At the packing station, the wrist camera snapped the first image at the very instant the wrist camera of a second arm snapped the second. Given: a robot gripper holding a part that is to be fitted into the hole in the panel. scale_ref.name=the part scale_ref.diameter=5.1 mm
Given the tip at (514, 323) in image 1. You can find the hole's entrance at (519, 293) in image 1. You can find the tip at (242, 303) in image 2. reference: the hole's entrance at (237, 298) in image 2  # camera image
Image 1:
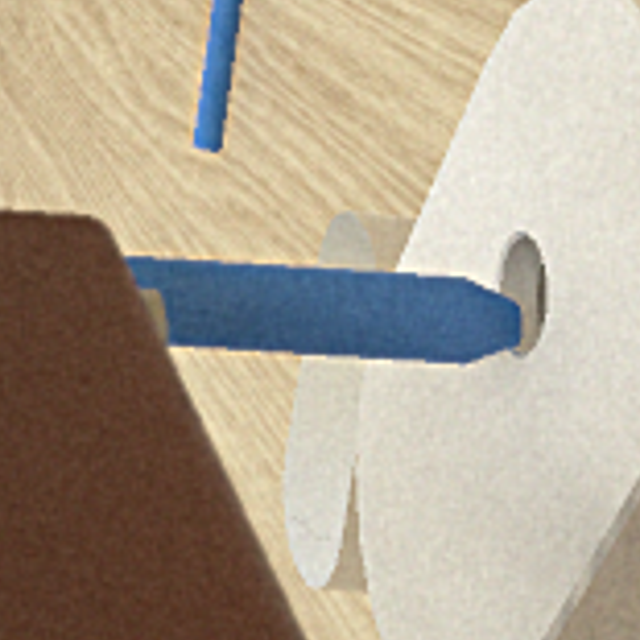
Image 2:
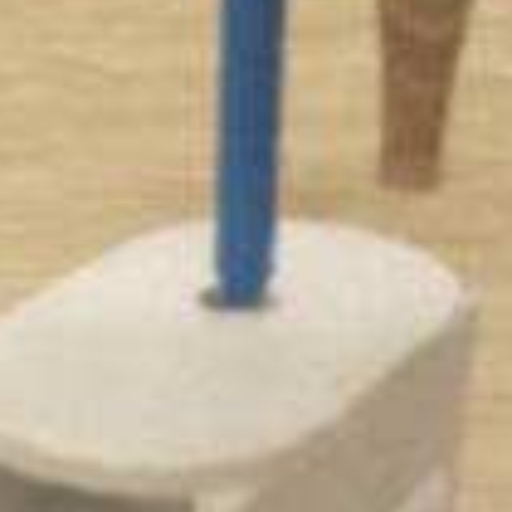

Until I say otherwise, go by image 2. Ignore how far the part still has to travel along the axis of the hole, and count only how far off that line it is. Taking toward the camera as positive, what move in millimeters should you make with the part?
-1.7 mm
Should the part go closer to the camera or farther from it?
Farther
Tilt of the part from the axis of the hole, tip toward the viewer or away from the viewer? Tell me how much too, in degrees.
Away, 2.8°
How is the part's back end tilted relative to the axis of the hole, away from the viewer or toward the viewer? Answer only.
Toward
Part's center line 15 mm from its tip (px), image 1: (265, 307)
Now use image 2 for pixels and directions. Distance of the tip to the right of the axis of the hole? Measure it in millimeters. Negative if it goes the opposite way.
0.4
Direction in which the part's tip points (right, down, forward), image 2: [0.02, 0.89, 0.46]
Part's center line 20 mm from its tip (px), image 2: (251, 68)
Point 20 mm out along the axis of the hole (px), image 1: (191, 259)
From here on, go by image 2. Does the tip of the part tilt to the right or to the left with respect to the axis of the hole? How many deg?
Right, 0.9°
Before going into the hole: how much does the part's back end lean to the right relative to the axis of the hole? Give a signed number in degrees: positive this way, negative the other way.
-0.9
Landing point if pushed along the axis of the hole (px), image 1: (517, 323)
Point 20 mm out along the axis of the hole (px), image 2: (249, 61)
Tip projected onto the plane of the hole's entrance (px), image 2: (242, 306)
